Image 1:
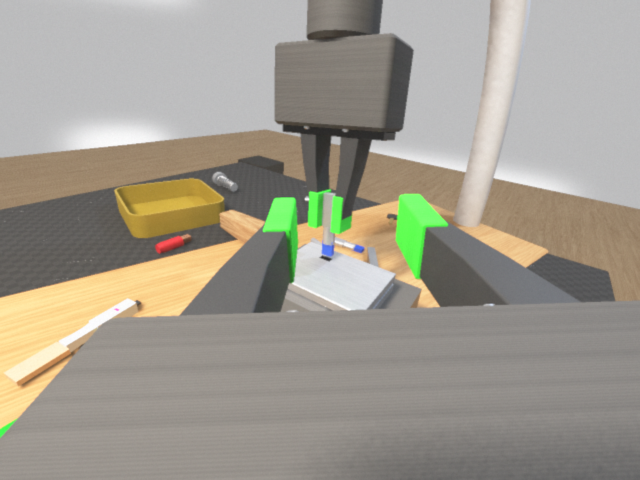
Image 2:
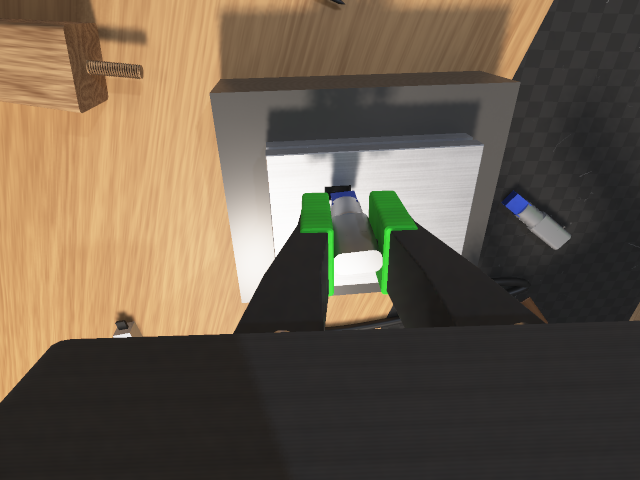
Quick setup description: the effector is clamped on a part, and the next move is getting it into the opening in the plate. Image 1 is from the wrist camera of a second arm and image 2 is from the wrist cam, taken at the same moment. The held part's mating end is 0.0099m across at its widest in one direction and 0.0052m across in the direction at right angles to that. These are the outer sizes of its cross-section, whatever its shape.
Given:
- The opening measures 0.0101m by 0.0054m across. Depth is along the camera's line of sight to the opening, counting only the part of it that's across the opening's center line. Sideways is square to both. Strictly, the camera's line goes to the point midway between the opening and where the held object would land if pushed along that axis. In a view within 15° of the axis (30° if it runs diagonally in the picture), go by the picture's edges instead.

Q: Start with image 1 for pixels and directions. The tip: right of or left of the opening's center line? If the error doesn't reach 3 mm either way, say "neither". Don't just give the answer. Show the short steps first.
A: Tip at (327, 254), opening at (325, 258)
Gap along the axis ≈ 4.6 mm
Pushed straight in, it lands at (327, 258)
Its miss has a component of 1.3 px right
Scale that way ≈ 1.09 px/mm
Offset = 1.3 / 1.09 = 1.2 mm
=> neither
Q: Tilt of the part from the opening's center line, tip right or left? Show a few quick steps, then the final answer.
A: Tip at (327, 254)
50 mm back along its center line: (331, 200)
If it were straight, that would be at (332, 202)
The difference has a component of 1.6 px left
At about 1.19 px/mm, that's 1.6 / 1.19 = 1.3 mm
Its tail end leans asin(1.3 / 50) = 1° that way, so its tip points right
=> right
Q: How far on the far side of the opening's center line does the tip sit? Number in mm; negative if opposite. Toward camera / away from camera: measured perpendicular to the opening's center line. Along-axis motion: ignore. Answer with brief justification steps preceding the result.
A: Image 1: tip at (327, 254), opening at (325, 258)
Image 2: tip at (342, 197), opening at (337, 193)
Let g be the gap along the axis, d the offset away from image 1's camera, and s the offset to the right in image 1
s ≈ 1.2 mm
In image 1 it looks 3.6 mm out along the axis: 0.86 g + 0.51 d = 3.6
In image 2 it looks 2.5 mm out along the axis: 0.43 g - 0.89 d - 0.17 s = 2.5
Solving: g = 4.7 mm, d = -0.8 mm
=> -0.8
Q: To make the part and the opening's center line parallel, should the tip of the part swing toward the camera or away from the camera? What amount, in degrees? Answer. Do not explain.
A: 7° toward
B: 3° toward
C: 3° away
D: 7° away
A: D
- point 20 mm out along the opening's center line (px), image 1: (327, 238)
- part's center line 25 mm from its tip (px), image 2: (348, 220)
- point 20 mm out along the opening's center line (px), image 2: (345, 214)
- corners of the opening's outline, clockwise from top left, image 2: (325, 187), (349, 186), (349, 198), (326, 199)
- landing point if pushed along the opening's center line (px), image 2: (341, 193)
